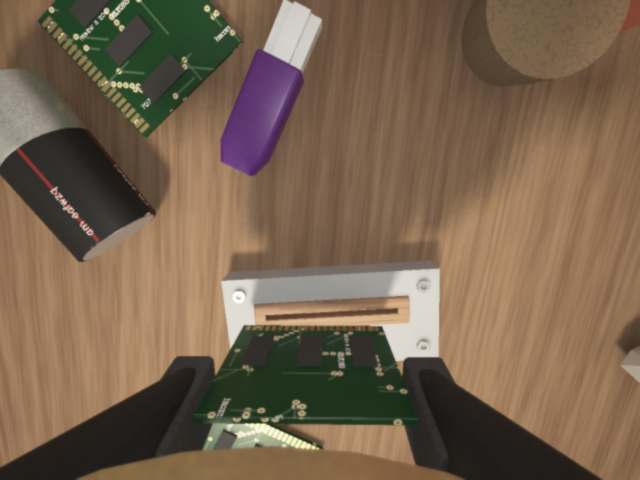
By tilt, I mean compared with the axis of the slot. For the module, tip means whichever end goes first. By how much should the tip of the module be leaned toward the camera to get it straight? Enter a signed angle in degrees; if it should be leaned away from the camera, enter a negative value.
3°

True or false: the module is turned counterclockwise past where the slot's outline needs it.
False

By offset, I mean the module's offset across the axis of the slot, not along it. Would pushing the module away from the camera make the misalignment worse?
Yes

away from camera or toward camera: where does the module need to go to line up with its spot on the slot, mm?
toward camera, 2 mm

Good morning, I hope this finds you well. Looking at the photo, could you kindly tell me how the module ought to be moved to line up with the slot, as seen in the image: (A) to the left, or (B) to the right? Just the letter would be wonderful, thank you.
B

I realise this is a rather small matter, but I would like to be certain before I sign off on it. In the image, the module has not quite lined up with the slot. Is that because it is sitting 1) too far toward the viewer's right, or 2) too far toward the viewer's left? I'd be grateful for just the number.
2

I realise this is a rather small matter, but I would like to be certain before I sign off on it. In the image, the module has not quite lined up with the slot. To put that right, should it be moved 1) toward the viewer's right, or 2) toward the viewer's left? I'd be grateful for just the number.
1
